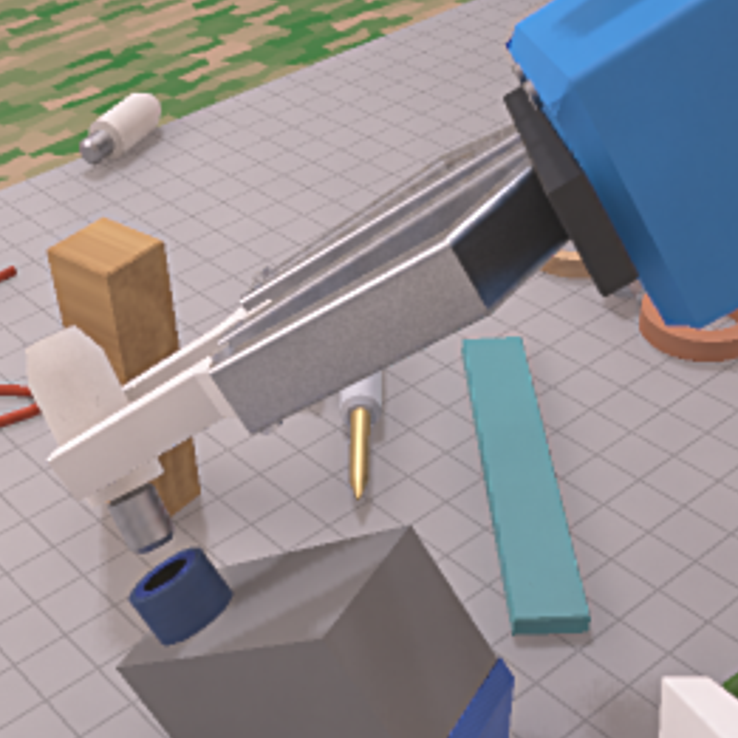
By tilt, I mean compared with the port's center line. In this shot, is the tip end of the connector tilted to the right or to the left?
It's tilted to the left.
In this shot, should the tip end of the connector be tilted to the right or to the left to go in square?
It should be tilted to the right.
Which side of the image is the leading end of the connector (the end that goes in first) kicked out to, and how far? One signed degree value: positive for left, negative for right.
10°
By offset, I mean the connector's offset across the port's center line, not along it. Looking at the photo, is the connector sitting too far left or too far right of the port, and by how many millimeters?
Too far right, 2.2 mm
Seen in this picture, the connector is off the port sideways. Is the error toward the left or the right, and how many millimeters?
Toward the right, 2.2 mm
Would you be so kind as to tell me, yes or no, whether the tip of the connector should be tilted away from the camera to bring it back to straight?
Yes
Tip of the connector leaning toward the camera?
Yes
